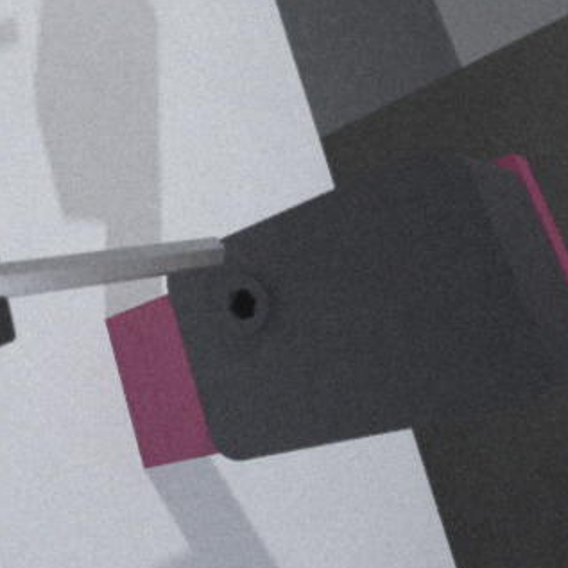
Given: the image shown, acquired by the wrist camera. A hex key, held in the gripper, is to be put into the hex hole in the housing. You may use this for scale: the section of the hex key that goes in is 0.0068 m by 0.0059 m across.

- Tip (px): (217, 252)
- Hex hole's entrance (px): (241, 304)
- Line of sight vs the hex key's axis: 55 degrees
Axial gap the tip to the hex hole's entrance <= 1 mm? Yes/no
No
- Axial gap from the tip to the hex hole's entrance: 9 mm
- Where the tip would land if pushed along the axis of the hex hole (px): (241, 252)
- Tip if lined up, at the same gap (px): (217, 306)
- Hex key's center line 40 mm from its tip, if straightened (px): (84, 250)
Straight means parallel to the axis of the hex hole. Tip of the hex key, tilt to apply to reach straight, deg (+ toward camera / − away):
-22°
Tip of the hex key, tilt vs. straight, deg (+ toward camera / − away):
22°
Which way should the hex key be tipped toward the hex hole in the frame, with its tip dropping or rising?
dropping
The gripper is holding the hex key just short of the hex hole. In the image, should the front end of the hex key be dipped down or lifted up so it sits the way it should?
down
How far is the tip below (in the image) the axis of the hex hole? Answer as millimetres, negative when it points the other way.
-11
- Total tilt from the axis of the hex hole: 22 degrees
